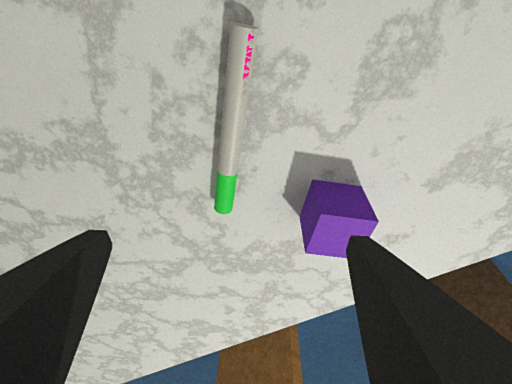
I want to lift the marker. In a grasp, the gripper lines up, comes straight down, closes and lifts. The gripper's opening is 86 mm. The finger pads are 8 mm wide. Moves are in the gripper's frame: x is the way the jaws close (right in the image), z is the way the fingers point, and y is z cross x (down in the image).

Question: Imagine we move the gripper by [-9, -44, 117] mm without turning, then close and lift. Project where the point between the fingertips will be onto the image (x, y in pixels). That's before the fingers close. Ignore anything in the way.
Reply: [230, 45]

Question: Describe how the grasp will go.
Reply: It's held firmly, and lifts cleanly.

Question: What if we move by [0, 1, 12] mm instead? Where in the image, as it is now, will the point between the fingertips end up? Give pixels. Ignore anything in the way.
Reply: [231, 218]

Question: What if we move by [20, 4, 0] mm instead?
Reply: [282, 247]
